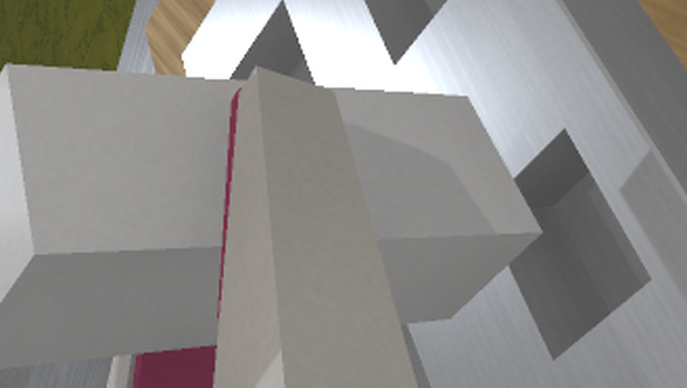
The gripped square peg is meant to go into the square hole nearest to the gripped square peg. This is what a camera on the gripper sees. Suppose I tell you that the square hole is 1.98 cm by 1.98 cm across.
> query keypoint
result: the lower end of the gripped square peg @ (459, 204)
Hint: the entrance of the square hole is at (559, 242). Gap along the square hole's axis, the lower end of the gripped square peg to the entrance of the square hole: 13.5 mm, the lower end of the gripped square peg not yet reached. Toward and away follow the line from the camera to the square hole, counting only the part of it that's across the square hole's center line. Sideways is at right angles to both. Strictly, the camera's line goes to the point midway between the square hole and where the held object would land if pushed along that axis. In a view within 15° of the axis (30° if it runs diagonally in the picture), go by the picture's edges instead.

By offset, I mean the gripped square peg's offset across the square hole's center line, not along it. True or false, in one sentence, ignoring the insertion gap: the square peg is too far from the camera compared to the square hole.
True, it is too far from the camera.

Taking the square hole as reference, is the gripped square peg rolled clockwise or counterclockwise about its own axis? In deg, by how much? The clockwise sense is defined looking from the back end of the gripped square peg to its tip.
2° counterclockwise

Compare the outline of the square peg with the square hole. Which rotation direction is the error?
Counterclockwise

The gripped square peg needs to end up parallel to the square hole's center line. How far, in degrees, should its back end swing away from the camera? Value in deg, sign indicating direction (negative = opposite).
5

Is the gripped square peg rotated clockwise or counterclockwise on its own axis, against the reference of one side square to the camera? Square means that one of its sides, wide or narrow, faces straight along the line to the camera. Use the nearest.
counterclockwise

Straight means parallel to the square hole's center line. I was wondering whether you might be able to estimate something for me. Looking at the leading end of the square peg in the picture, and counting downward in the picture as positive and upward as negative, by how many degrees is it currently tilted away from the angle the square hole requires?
+2°

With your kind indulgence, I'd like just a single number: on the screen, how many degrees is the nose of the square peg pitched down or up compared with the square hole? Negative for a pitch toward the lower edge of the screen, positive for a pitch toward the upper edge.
-2°

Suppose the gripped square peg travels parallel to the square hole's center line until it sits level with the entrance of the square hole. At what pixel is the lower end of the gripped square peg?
(537, 199)
